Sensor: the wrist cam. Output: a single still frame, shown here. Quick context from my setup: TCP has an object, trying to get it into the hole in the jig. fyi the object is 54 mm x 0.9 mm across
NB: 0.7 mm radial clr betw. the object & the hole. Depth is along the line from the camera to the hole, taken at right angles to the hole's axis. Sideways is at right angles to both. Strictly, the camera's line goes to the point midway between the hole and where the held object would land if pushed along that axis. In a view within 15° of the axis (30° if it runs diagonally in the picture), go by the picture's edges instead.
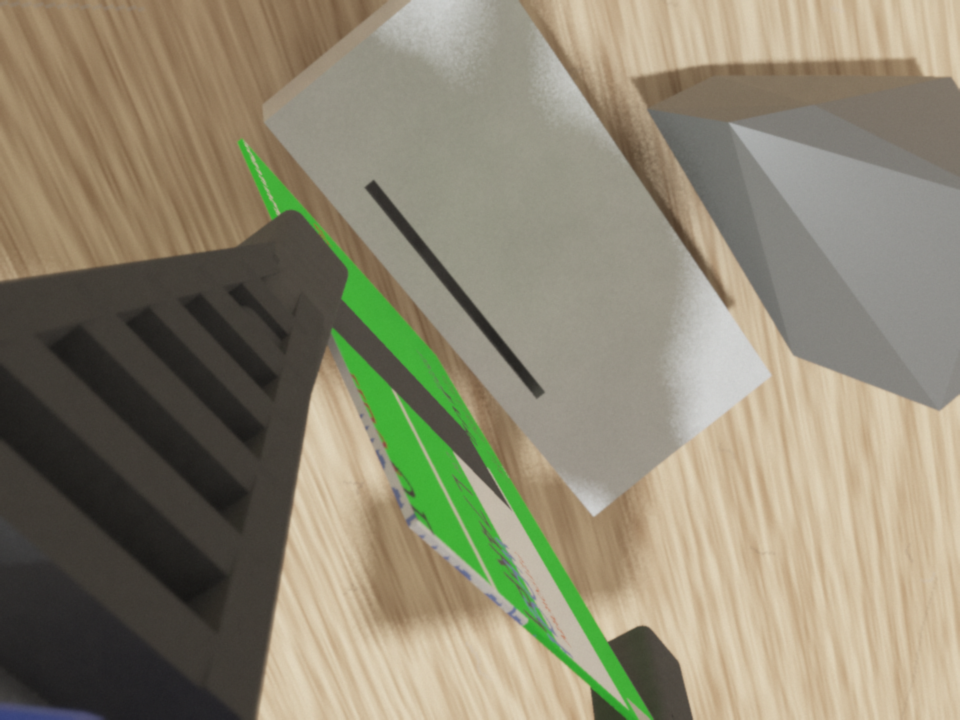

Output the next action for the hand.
Swing the object's rear end 17.1° toward the viewer, pivoting on its tip. Move the object 14 mm to the right and 22 mm away from the viewer. Then slide it straight in.
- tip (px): [346, 259]
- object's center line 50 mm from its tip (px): [445, 439]
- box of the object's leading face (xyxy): [243, 144, 431, 353]
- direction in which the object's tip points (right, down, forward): [-0.35, -0.53, 0.77]
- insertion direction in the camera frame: [-0.21, -0.32, 0.92]
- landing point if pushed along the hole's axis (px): [337, 235]
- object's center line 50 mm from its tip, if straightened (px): [383, 353]
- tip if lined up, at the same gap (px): [482, 325]
